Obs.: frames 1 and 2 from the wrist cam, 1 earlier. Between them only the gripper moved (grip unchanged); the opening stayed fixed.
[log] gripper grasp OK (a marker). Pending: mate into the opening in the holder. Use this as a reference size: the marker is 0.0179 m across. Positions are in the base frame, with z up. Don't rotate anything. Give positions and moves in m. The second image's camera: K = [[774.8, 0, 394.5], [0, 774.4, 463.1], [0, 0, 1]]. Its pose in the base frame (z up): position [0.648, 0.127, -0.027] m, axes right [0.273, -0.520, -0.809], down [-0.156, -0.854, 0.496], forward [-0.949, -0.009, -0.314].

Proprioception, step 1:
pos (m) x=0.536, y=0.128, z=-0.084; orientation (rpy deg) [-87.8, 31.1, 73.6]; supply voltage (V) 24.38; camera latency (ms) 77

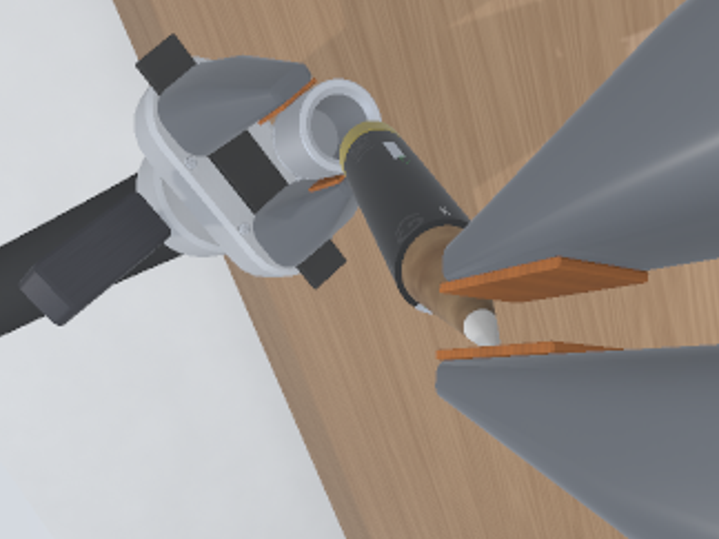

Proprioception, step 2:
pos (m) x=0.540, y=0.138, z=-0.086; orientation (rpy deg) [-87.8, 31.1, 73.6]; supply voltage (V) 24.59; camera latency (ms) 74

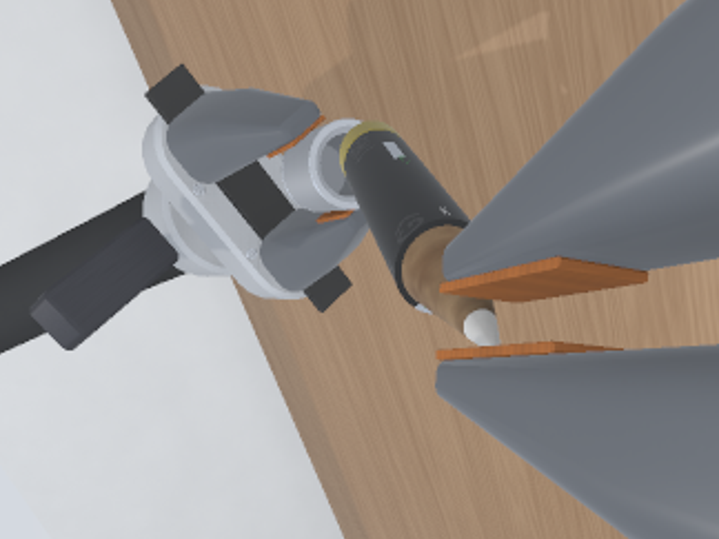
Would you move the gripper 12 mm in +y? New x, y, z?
x=0.540, y=0.150, z=-0.086
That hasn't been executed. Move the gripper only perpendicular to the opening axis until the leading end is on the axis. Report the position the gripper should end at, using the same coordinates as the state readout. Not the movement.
x=0.540, y=0.136, z=-0.090
